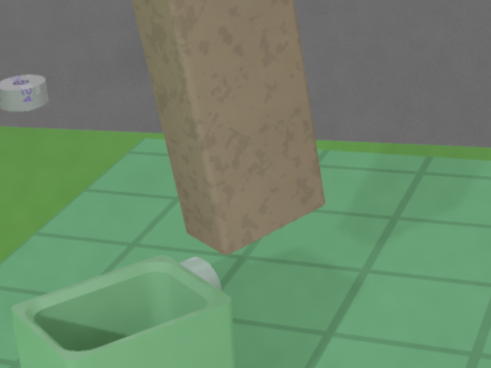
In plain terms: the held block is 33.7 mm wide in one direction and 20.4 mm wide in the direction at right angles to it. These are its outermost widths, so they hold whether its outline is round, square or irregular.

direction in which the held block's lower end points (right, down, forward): [0.25, 0.82, 0.52]
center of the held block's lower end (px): (255, 218)
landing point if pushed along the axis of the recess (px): (257, 253)
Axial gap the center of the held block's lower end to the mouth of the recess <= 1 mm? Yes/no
no
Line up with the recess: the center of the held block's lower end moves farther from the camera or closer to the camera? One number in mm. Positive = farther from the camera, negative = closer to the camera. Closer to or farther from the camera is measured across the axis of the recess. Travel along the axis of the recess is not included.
-22.7
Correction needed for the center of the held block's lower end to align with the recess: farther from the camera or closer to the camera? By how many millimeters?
closer, 22.7 mm
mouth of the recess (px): (119, 303)
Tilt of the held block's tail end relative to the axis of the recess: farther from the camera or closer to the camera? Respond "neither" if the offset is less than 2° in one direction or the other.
closer
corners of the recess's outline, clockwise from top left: (25, 308), (159, 261), (216, 299), (73, 351)
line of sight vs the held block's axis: 61°
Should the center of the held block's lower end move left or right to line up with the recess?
left
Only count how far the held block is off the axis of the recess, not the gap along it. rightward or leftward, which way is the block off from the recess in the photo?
rightward
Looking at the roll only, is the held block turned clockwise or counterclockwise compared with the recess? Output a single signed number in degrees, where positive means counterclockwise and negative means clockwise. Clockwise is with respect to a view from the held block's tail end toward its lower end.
0
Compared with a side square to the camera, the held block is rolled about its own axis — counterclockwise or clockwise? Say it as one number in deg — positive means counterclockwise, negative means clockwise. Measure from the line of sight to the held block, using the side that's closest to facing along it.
30
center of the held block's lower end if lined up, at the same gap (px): (115, 267)
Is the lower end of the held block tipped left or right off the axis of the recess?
right
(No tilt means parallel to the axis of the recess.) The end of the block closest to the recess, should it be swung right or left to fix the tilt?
It should be swung left.
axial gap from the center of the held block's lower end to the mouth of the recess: 10.6 mm
